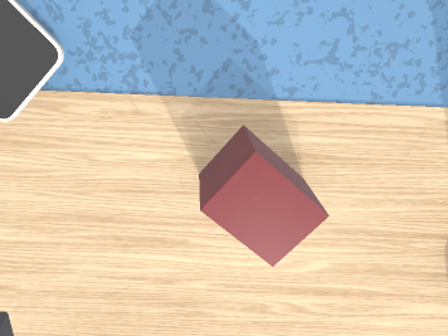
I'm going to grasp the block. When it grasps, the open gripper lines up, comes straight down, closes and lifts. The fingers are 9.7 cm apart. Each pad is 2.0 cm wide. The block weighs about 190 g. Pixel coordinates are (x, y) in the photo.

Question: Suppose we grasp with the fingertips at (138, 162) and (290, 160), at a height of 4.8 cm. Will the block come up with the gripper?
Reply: No
